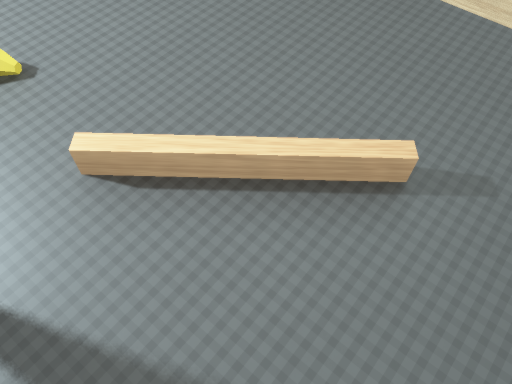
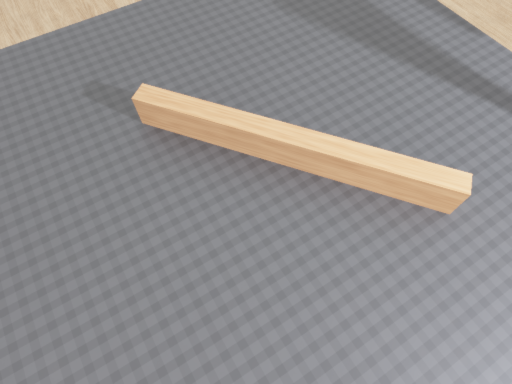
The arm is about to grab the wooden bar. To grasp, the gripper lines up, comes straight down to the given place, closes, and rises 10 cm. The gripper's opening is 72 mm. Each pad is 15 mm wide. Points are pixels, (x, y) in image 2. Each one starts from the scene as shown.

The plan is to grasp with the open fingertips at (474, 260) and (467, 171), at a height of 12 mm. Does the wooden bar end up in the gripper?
No.

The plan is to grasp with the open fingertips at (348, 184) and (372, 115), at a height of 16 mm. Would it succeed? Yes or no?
Yes

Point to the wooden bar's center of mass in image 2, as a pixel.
(288, 145)

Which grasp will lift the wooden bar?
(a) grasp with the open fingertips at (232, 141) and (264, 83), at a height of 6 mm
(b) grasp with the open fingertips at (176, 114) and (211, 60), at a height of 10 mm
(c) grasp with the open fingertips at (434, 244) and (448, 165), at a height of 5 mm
(c)

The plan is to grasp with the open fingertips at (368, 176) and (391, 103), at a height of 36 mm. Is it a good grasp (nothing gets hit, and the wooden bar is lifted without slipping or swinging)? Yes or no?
No

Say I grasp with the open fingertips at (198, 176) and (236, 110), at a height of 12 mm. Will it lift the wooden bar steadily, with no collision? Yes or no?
Yes

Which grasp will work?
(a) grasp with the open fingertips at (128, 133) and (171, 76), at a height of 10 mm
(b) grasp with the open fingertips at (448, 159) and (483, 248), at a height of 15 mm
(a)
